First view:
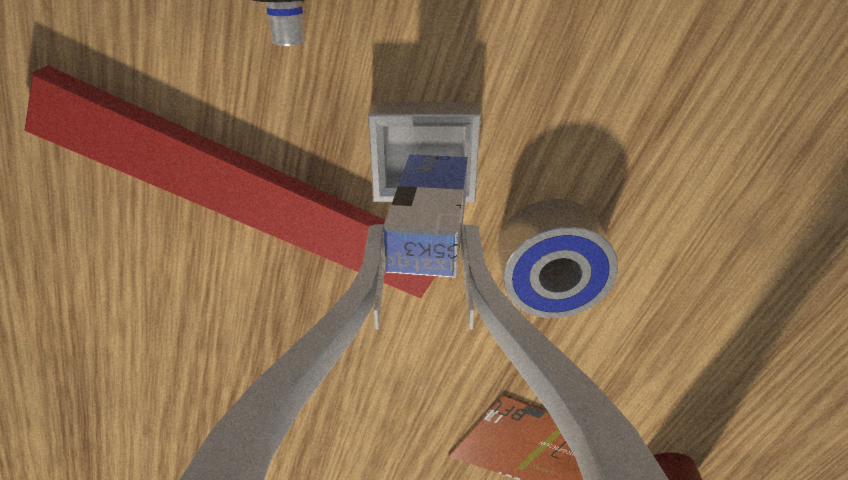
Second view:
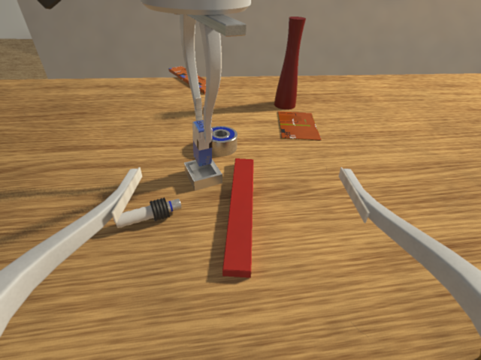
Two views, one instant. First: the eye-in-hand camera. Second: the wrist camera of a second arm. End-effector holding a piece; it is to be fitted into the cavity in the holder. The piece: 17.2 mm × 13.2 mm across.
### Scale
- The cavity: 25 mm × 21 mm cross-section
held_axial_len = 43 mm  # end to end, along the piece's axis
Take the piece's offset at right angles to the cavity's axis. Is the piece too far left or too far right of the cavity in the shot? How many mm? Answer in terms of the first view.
Right, 4.2 mm
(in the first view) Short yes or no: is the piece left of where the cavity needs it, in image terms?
No
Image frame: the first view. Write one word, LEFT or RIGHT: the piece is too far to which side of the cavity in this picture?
RIGHT
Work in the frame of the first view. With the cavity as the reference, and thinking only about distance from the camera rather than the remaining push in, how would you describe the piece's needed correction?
Closer to the camera
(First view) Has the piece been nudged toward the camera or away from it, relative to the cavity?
Away from it
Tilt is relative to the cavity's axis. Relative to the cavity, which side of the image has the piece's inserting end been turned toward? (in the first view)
Right
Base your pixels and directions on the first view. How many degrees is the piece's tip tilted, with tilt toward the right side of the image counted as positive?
7.1°
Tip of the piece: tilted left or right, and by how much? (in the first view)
Right by 7.1°
